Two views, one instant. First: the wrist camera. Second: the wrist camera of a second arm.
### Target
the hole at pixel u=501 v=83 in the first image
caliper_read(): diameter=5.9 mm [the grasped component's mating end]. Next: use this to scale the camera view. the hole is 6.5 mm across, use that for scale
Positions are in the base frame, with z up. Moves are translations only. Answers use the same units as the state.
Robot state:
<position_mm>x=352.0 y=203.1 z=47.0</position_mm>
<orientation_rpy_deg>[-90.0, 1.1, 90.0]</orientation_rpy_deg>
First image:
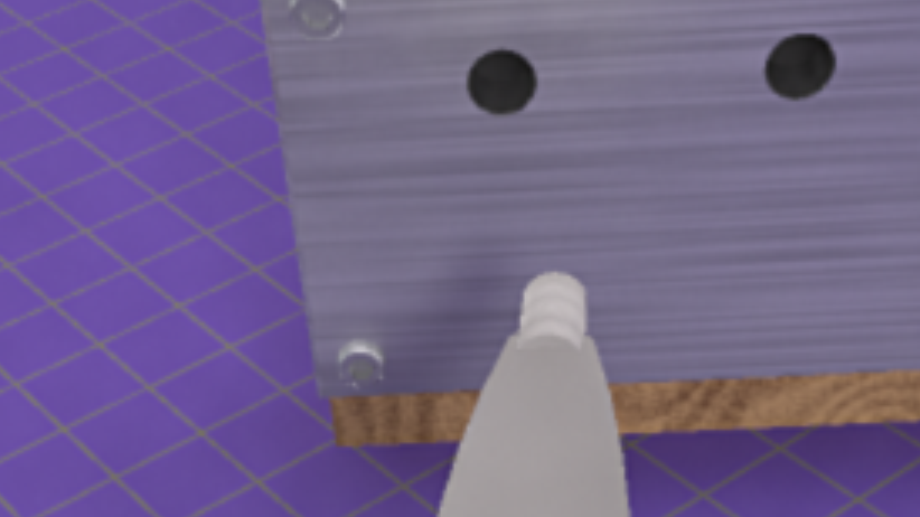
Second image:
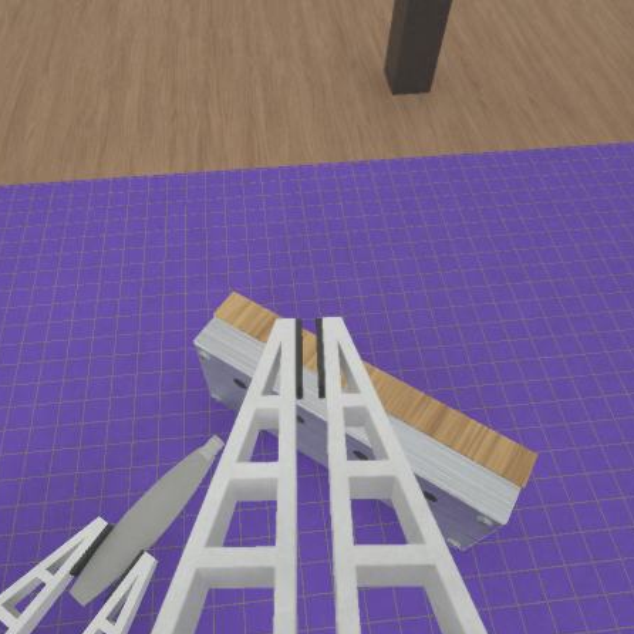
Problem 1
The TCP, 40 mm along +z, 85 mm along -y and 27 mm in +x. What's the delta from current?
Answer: x=27.0 y=-85.0 z=40.0
